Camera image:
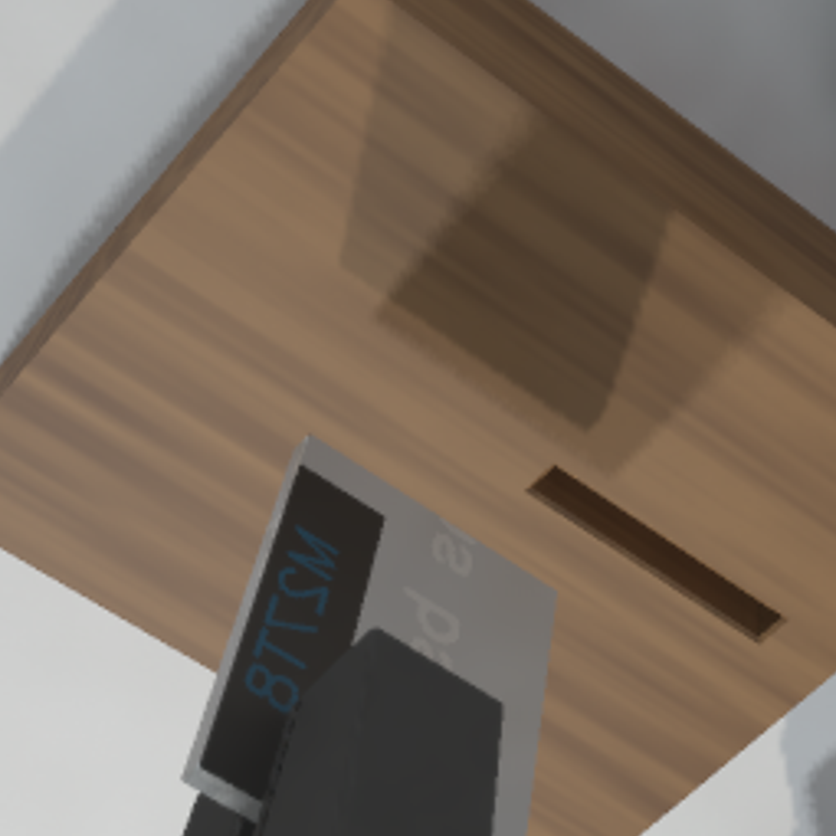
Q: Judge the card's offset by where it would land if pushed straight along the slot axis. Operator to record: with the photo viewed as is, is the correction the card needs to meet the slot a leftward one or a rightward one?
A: Rightward
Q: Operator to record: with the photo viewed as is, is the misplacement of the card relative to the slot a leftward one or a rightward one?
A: Leftward
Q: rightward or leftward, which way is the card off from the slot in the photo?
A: leftward
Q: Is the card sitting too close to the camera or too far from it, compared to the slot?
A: Too close
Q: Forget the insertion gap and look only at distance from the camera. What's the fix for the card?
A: Move it away from the camera.
